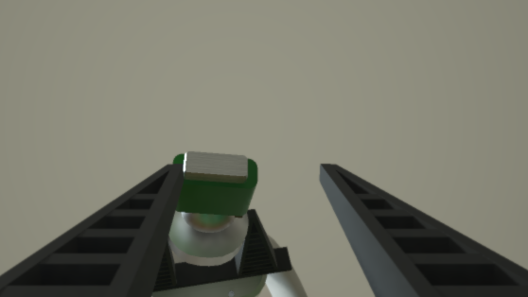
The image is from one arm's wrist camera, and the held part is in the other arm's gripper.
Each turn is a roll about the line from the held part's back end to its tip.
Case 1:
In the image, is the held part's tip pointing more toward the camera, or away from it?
toward

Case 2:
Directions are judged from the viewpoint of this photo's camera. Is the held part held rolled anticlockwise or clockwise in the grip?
clockwise
